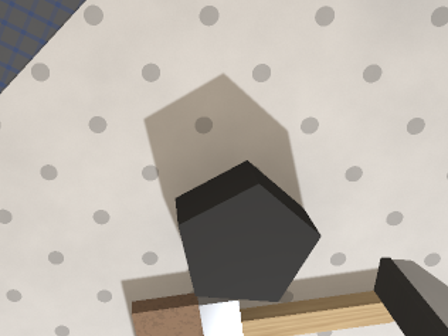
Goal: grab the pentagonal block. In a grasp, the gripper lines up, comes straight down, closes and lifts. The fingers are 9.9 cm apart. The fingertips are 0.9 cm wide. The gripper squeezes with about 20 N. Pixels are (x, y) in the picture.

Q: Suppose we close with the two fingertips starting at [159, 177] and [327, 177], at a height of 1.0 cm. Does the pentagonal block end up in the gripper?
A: No.
